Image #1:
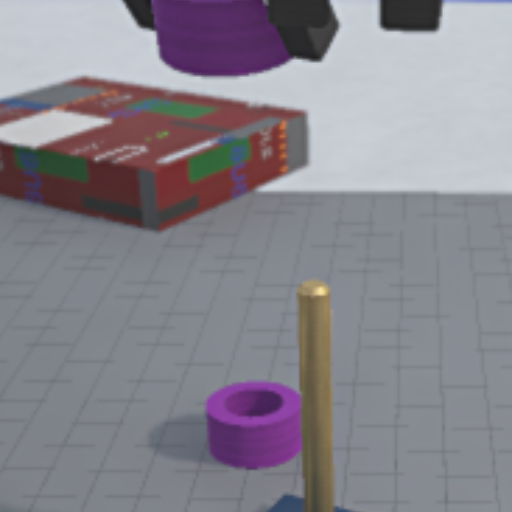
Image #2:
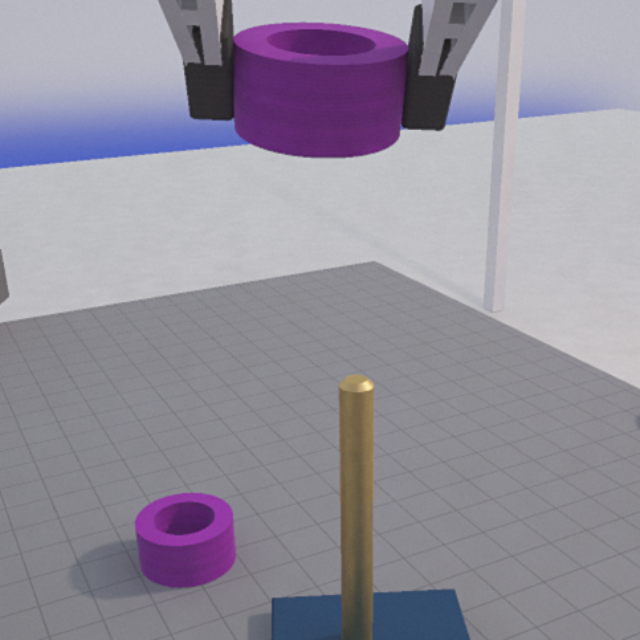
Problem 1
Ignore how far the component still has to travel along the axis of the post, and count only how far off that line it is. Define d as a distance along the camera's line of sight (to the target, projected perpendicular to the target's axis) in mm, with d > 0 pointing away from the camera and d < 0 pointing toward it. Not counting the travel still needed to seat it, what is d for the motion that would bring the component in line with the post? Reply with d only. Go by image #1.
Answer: 9.5
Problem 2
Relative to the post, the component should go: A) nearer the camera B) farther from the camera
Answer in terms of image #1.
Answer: B
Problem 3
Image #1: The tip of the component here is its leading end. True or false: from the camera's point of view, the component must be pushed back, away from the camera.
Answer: True
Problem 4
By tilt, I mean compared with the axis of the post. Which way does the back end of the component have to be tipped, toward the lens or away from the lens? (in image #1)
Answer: Away from the lens
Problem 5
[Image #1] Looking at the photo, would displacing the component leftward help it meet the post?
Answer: No
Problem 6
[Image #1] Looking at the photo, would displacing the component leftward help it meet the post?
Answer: No
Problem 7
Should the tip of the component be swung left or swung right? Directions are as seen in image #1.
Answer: It should be swung left.
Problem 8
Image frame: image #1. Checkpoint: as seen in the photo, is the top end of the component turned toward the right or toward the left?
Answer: left
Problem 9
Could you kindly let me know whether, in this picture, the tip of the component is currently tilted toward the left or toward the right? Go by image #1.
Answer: The tip is tilted toward the right.
